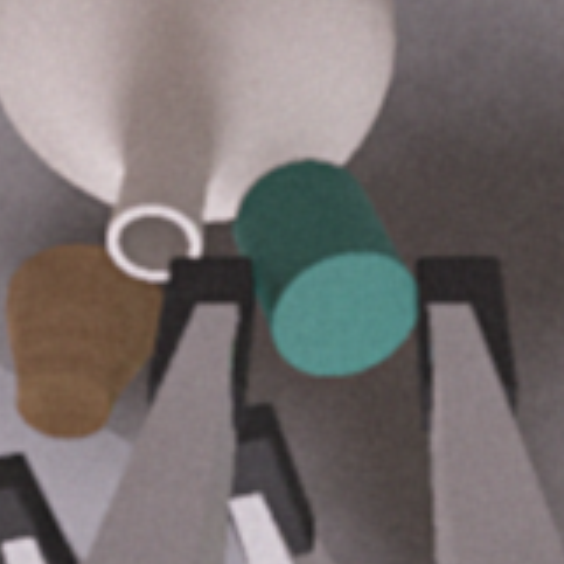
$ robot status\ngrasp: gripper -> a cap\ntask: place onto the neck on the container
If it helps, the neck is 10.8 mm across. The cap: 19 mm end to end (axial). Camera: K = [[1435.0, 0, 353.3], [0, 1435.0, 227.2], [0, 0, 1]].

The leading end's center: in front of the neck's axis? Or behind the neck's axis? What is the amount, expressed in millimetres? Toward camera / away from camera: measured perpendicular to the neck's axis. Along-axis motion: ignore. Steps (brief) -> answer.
Leading end at (299, 216), neck at (154, 243)
Gap along the axis ≈ 2.2 mm
Pushed straight on, it lands at (300, 204)
Its miss has a component of 55.0 px toward the viewer
Scale that way ≈ 6.94 px/mm
Offset = 55.0 / 6.94 = 7.9 mm
Answer: In front, 7.9 mm
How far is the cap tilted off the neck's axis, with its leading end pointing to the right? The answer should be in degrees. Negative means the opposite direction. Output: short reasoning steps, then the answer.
Leading end at (299, 216)
10 mm back along its center line: (323, 265)
If it were straight, that would be at (297, 270)
The difference has a component of 24.9 px to the right
At about 9.23 px/mm, that's 24.9 / 9.23 = 2.7 mm
Its rear end leans asin(2.7 / 10) = 16° that way, so its leading end points to the left
Answer: -16
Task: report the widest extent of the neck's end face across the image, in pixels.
93 px
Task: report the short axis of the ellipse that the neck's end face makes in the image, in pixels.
73 px
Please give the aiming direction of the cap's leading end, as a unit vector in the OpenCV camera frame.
[-0.28, -0.54, 0.79]
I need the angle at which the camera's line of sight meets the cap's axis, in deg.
36°
